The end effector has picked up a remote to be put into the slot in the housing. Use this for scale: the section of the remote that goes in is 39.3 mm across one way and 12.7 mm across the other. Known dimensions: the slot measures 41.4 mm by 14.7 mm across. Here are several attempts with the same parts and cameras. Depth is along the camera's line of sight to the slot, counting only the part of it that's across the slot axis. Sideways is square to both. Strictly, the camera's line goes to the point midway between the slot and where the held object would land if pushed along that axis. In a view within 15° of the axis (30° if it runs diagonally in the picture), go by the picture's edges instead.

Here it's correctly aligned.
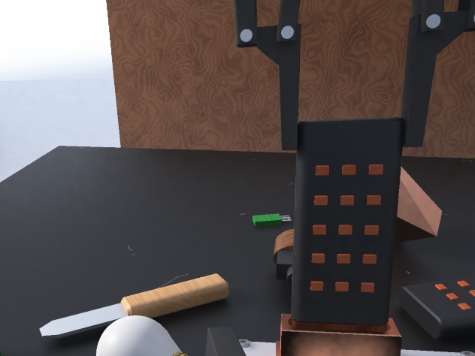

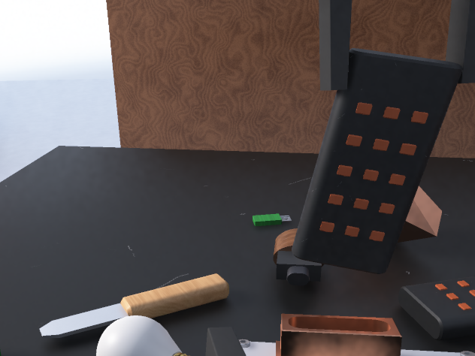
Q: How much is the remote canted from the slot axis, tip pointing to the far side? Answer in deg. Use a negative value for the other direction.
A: +9

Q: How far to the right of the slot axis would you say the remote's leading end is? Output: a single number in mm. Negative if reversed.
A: -2

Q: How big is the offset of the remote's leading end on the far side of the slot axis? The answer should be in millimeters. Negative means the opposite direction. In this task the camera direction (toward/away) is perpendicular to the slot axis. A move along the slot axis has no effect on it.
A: +4

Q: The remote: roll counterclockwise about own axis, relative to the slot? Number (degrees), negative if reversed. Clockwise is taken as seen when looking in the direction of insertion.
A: +3

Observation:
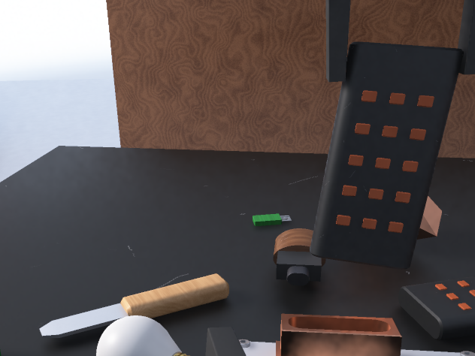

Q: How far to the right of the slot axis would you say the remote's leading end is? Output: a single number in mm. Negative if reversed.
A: +6

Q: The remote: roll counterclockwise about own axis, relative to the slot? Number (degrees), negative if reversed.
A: 0

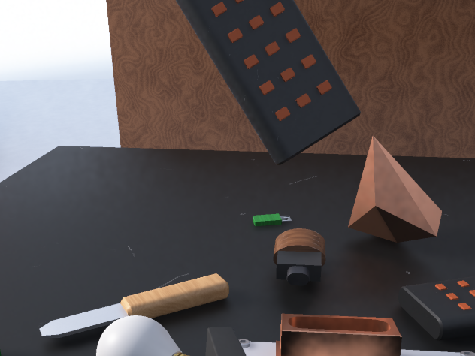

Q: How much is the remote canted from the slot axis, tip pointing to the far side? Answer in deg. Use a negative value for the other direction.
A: -1

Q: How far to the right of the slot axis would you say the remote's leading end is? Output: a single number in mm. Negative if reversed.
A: -11

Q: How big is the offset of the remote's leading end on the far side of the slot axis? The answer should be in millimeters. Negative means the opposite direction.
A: +4

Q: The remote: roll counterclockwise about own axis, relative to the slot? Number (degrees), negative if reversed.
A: +22

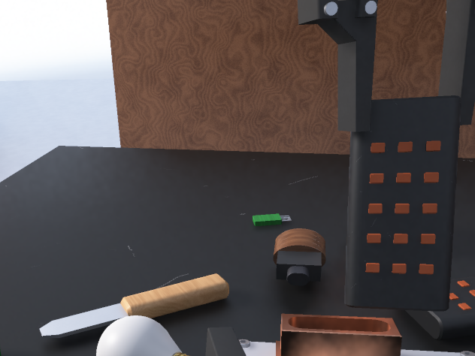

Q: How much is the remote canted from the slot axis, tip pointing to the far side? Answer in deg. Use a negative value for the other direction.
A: -9

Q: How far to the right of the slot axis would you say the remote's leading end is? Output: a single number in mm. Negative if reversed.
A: +22

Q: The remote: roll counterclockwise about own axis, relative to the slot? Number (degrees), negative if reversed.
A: -3
